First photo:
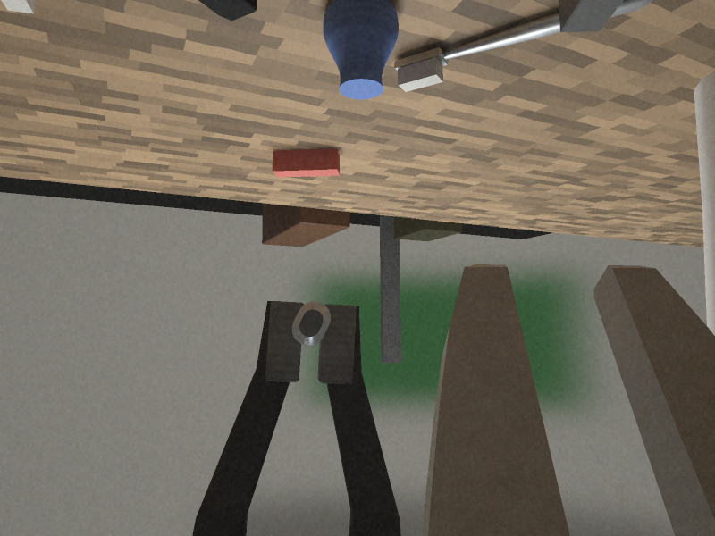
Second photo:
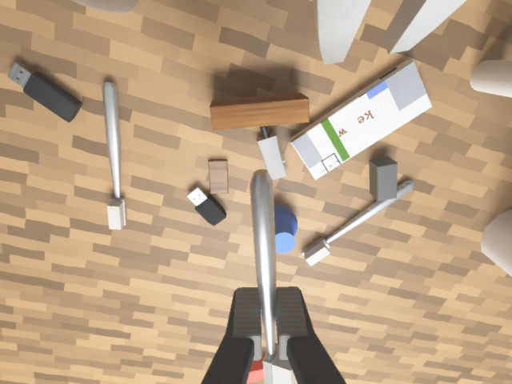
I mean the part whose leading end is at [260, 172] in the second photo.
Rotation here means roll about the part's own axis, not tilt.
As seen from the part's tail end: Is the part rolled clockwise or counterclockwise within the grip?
counterclockwise
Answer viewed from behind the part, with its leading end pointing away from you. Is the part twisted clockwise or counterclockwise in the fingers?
counterclockwise
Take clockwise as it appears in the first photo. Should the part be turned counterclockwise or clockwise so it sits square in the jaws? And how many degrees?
22 degrees counterclockwise
